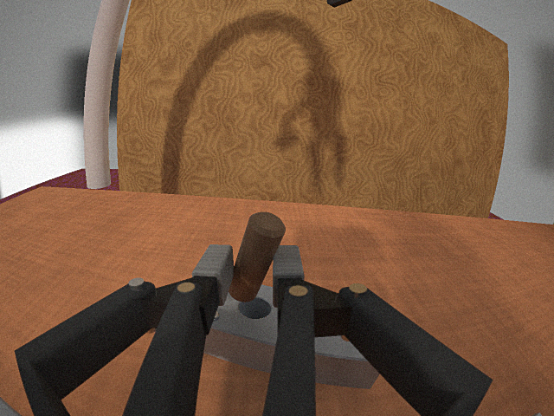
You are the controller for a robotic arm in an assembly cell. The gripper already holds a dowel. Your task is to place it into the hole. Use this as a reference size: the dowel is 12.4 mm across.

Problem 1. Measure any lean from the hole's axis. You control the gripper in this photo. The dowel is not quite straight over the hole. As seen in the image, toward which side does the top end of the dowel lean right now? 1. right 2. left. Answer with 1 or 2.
1

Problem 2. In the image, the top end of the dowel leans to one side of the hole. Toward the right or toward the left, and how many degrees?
Toward the right, 13°

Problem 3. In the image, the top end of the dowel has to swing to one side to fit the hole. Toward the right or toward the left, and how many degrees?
Toward the left, 13°

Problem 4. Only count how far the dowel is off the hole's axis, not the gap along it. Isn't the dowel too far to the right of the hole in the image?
No

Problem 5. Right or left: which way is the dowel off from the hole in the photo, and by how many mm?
Left, 5.7 mm

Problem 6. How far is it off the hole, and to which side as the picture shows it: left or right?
5.7 mm to the left

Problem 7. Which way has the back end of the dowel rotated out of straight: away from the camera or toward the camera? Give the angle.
Toward the camera, 15°
